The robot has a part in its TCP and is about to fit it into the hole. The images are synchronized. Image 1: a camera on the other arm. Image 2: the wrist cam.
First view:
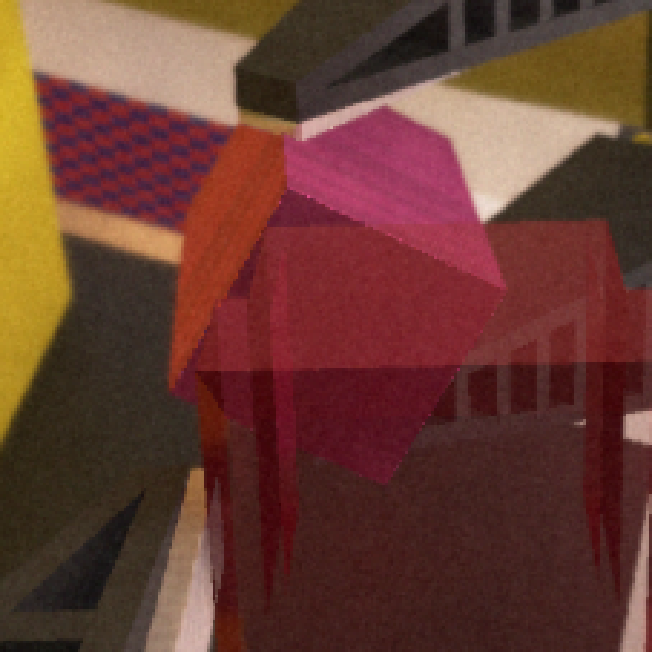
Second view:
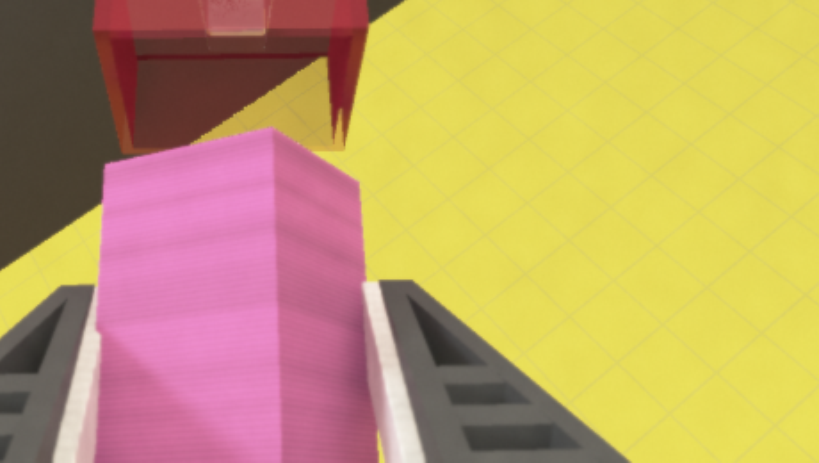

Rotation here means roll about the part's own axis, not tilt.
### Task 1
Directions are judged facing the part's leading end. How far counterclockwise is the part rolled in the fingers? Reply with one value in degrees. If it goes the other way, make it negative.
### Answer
-31
